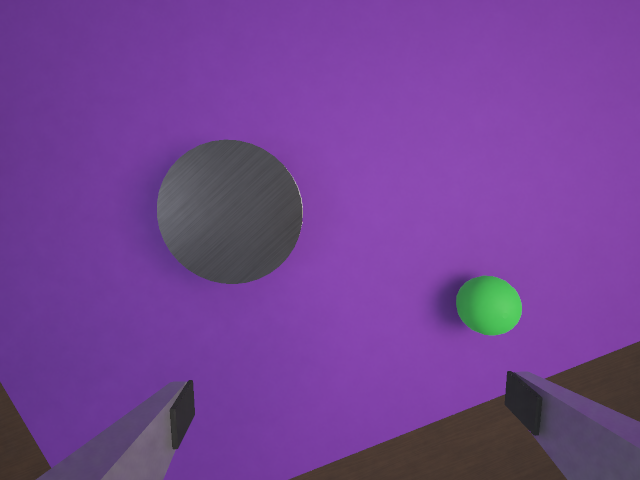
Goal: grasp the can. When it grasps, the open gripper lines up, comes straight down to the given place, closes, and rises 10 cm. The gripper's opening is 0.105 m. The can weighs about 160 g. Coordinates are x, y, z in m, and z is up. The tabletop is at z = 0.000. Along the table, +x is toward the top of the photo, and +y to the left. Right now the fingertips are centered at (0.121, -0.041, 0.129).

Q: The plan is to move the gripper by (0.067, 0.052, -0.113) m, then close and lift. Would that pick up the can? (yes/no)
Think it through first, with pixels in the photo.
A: Open fingertips: (165, 193) and (329, 193)
Their height above the table: 0.015 m
Way in: clear.
The fingers overlap it by 0.020 m from their tips.
Width at the pads: 0.083 m
Once gripped, the pads press on it about 5° from head-on.
Weight: about 160 g
Center of mass: (236, 212), 0.012 m horizontally from the middle of where it's gripped
The pads can hold that.
Answer: yes
